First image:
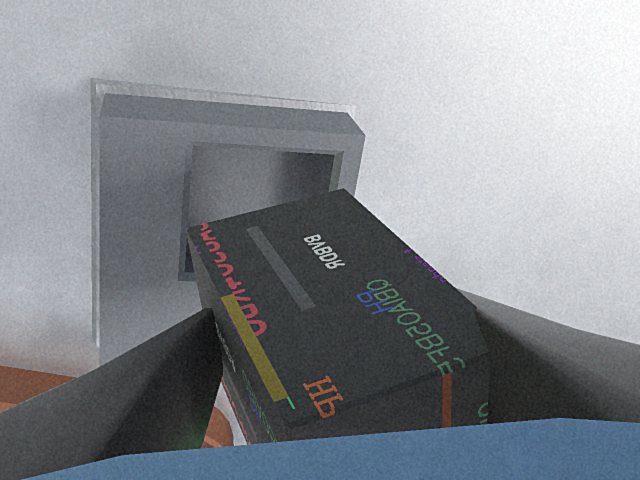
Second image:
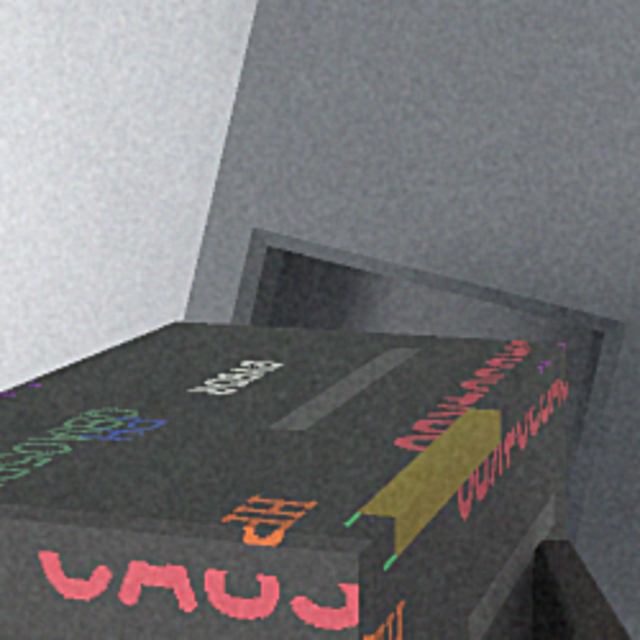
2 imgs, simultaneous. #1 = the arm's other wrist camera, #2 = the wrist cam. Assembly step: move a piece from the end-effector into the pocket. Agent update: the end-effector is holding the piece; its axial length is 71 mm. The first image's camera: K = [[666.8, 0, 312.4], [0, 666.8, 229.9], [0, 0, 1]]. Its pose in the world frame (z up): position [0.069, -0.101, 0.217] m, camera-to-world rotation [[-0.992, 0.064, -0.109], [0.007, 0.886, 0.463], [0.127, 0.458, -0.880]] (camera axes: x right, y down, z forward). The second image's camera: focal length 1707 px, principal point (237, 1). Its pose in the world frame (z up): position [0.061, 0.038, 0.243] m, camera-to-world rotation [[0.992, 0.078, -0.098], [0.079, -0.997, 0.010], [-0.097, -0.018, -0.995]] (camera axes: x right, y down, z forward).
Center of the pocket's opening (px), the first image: (258, 217)
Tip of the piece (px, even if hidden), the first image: (276, 276)
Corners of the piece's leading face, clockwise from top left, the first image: (188, 228), (340, 190), (349, 316), (214, 358)
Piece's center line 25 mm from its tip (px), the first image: (312, 329)
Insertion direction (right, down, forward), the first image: [-0.20, -0.46, 0.86]
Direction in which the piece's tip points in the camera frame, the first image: [-0.37, -0.42, 0.83]
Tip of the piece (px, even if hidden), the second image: (365, 533)
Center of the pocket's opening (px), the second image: (393, 459)
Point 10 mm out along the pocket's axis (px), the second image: (385, 479)
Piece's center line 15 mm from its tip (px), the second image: (321, 577)
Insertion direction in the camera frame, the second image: [0.17, 0.04, 0.98]
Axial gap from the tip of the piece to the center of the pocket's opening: 33 mm
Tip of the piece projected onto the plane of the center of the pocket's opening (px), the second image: (392, 457)
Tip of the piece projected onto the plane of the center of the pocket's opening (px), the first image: (259, 218)

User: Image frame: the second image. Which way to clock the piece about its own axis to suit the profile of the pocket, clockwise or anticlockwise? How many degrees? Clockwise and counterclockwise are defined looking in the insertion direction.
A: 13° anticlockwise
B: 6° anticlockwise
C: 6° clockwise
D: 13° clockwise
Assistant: D

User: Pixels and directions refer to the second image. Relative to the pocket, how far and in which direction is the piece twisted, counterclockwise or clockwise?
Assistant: It's twisted 13° counterclockwise.

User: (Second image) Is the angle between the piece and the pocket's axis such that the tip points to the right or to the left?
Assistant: Right

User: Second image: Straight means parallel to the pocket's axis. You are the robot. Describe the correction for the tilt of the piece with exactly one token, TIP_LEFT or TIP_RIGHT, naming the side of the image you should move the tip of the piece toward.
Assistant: TIP_LEFT
